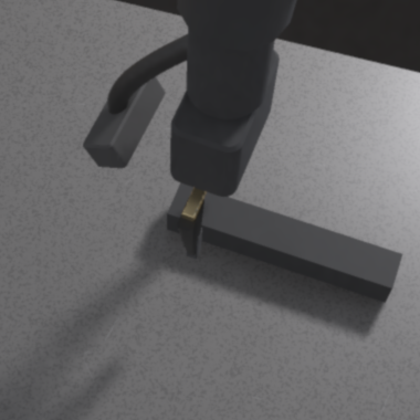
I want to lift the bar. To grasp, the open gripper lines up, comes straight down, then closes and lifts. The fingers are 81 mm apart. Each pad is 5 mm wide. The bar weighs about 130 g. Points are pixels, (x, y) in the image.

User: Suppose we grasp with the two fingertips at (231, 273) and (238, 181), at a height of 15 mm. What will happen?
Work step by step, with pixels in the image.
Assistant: Way in: clear.
The fingers overlap it by 12 mm from their tips.
Width at the pads: 32 mm
Once gripped, the pads press on it about 15° from head-on.
Weight: about 130 g
Center of mass: (282, 241), 38 mm horizontally from the middle of where it's gripped
The pads can hold that.
Answer: It's held firmly, and lifts cleanly.
